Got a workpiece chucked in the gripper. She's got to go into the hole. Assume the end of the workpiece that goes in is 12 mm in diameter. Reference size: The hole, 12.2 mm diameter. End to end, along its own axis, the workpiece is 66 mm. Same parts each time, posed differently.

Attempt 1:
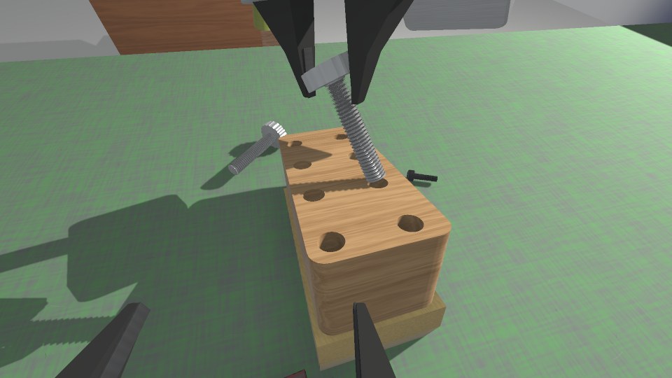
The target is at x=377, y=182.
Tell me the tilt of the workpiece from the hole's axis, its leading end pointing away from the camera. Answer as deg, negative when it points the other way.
-8

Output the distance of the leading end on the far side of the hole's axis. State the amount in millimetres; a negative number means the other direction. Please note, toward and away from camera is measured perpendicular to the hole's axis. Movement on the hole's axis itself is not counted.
1.2
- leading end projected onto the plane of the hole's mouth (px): x=376, y=181
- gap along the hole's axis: 2.4 mm

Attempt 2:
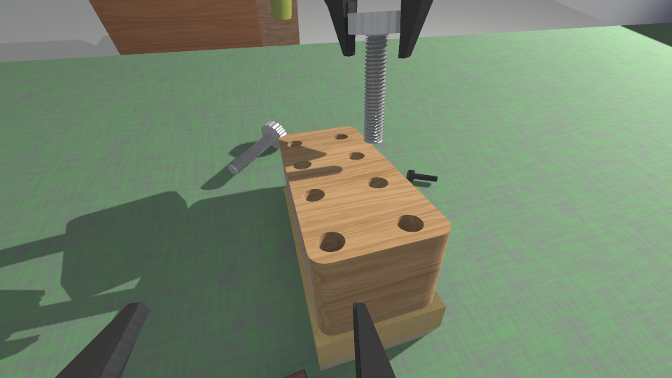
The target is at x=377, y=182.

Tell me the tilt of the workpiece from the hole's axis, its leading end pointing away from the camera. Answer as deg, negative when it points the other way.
0

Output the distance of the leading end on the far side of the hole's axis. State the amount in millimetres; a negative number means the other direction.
23.0
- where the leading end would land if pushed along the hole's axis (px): x=372, y=163
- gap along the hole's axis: 16.2 mm

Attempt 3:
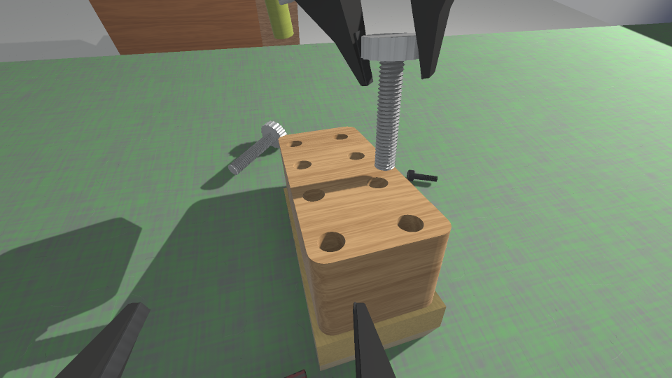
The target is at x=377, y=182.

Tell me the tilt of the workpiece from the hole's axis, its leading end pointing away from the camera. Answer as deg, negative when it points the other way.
0

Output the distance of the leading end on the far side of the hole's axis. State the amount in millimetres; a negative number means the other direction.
6.8
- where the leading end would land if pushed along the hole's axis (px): x=383, y=176
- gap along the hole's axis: 7.3 mm

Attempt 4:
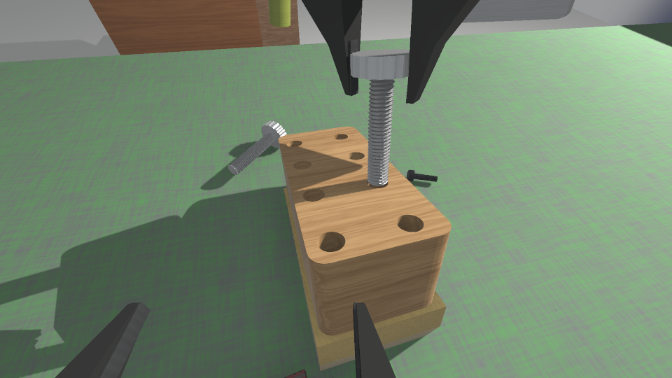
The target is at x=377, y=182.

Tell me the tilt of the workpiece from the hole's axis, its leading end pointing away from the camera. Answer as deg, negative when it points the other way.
0

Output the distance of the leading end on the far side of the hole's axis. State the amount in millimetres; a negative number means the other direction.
0.0
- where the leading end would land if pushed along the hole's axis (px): x=377, y=182
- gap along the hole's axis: 1.2 mm

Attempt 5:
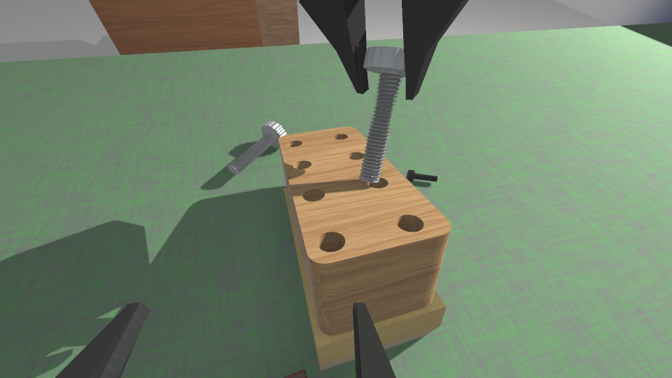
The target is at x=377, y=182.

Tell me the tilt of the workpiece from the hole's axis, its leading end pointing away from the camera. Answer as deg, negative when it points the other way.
-16

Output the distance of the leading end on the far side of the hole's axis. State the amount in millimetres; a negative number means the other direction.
-0.8
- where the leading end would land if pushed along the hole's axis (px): x=368, y=183
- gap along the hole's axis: 2.2 mm

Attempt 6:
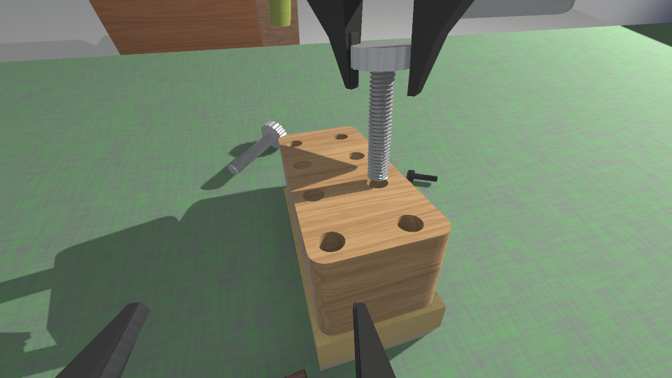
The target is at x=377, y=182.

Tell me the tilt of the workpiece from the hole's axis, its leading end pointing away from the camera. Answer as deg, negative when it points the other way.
0

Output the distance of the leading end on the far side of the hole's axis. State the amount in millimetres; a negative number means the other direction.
0.0
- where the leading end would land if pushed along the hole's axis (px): x=377, y=182
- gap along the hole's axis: 4.3 mm

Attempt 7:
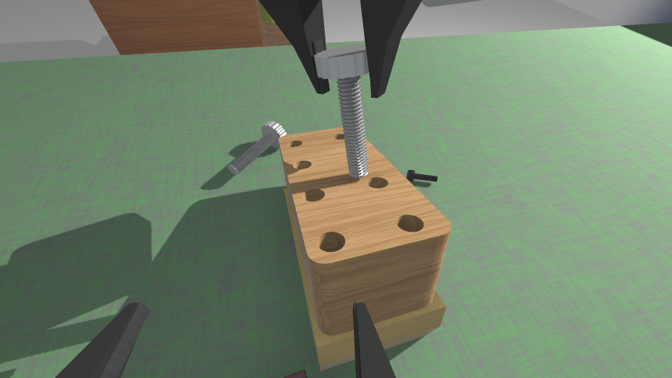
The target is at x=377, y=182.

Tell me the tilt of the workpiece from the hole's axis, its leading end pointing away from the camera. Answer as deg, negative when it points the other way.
3

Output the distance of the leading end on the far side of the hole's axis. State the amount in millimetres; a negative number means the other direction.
6.1
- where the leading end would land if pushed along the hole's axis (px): x=358, y=176
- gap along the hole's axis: 2.7 mm

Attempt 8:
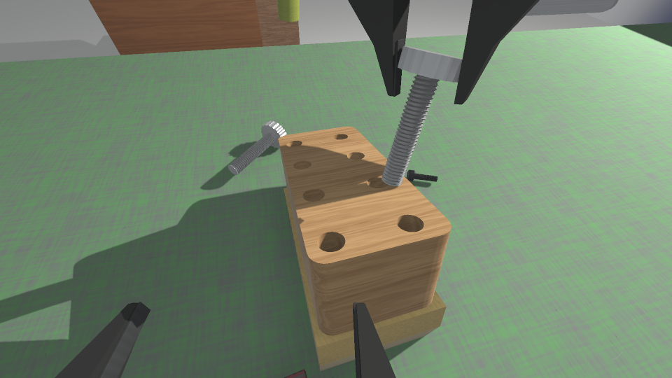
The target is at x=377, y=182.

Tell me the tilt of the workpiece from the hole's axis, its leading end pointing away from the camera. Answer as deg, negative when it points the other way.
-3

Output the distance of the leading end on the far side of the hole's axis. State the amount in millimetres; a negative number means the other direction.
-0.3
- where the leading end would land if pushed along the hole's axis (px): x=390, y=183
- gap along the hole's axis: 1.8 mm
